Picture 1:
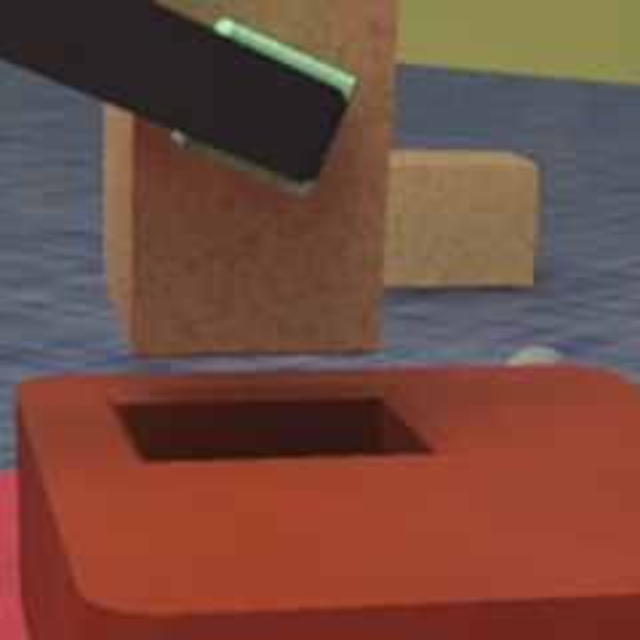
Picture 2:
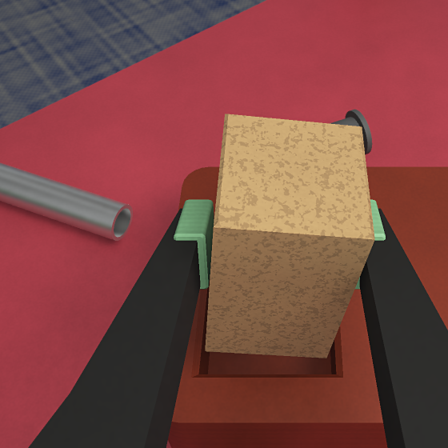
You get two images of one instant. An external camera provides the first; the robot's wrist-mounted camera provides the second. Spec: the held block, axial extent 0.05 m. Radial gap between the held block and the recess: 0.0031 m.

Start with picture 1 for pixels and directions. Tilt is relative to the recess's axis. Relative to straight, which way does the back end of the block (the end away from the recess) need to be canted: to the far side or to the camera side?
Far side
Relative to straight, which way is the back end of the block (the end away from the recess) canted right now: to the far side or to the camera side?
Camera side
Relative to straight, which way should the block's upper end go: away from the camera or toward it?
Its upper end should go away from the camera.
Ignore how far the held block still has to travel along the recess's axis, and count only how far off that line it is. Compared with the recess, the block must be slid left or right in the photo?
Right
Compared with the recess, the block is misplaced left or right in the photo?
Left
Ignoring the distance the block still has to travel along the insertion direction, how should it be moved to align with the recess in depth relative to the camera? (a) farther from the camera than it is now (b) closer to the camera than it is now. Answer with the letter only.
a
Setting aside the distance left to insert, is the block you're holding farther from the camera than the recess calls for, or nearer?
Nearer
